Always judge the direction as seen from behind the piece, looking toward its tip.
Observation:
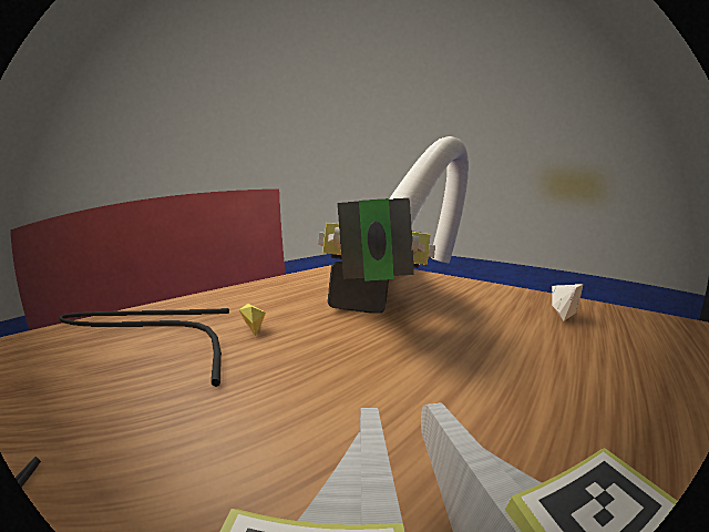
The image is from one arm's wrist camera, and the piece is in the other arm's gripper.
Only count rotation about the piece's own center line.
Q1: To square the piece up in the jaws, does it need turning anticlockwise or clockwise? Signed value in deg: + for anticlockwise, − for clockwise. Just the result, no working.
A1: 10
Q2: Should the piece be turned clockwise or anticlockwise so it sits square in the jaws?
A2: anticlockwise
